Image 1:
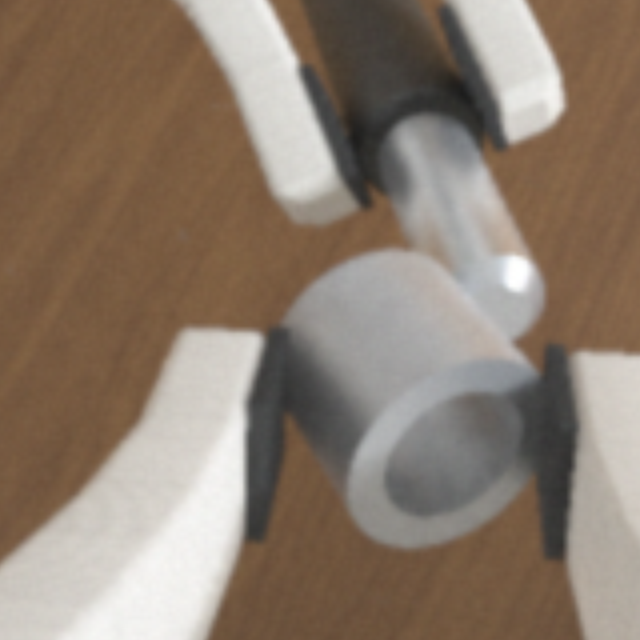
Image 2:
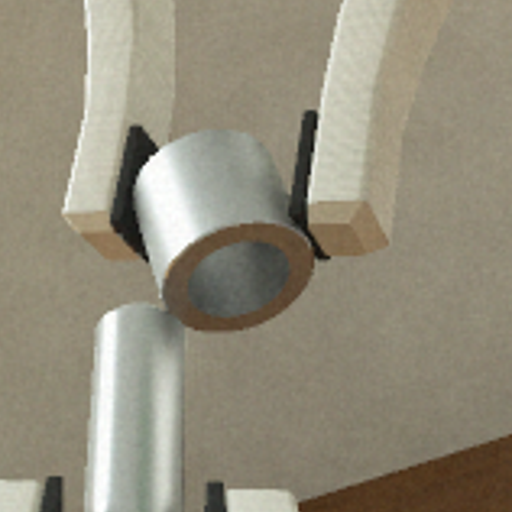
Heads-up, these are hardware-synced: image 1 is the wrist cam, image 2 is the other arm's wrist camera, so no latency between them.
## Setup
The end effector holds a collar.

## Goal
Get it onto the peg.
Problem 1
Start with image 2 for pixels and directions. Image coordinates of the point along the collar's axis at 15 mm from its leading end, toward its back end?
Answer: (209, 202)
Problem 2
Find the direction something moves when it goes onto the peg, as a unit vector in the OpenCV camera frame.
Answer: [-0.02, 0.81, -0.58]
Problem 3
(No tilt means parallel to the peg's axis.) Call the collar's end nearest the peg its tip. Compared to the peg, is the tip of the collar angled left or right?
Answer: Right.
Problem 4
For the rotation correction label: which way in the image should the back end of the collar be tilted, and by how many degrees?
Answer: Right, 13.8°
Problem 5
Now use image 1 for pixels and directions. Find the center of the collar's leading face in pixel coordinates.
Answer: (366, 339)
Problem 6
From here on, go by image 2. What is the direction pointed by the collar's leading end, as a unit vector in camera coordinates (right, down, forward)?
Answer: [0.22, 0.74, -0.64]
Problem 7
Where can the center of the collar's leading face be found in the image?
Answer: (238, 280)
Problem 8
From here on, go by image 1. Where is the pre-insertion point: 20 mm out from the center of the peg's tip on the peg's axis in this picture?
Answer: (553, 450)
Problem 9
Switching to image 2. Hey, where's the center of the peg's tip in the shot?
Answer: (141, 320)
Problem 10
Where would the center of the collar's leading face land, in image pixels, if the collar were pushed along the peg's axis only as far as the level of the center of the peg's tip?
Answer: (239, 296)
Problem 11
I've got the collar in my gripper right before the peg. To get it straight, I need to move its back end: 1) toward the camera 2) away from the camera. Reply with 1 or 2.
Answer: 1
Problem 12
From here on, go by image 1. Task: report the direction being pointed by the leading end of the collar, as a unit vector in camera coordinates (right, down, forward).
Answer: [-0.46, -0.46, 0.76]
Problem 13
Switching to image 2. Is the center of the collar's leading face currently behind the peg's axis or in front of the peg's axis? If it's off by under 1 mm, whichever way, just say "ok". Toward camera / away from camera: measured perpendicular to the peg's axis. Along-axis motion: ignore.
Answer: in front
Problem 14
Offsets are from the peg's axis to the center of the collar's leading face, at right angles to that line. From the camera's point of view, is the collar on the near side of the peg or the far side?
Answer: The near side.
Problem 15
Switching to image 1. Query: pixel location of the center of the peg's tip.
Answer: (495, 315)
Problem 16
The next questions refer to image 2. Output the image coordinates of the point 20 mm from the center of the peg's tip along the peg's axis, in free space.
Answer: (145, 205)
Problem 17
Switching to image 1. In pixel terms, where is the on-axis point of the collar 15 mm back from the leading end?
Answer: (439, 435)
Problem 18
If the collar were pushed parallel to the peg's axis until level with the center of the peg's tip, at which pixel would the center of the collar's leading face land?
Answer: (362, 322)
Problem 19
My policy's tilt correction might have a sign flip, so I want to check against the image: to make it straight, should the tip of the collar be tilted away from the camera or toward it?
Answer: The tip should be tilted away from the camera.
